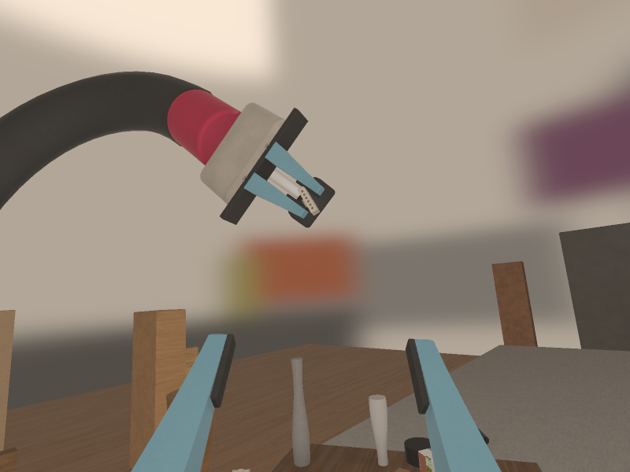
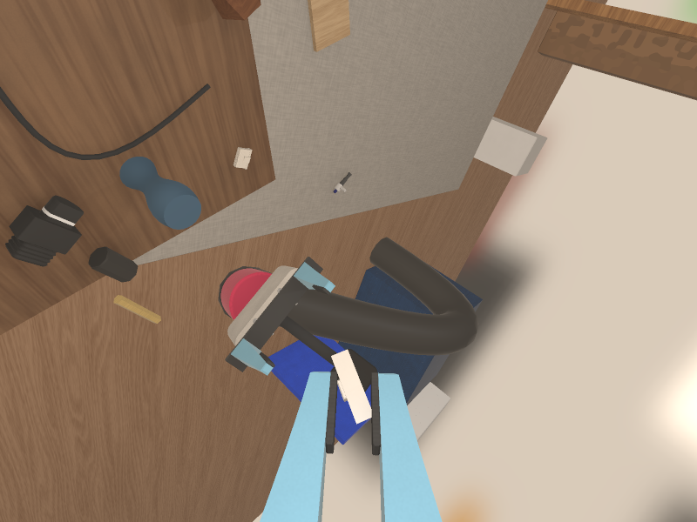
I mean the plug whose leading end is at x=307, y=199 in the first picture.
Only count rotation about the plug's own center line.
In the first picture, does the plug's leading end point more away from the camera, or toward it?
Toward
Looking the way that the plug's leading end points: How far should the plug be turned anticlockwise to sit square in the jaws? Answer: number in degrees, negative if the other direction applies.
-23
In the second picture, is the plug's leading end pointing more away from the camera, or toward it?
Away
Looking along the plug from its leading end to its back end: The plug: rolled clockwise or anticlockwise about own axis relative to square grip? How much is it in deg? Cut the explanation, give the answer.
Clockwise, 23 deg
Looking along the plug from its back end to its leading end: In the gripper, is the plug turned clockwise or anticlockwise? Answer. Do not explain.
Anticlockwise
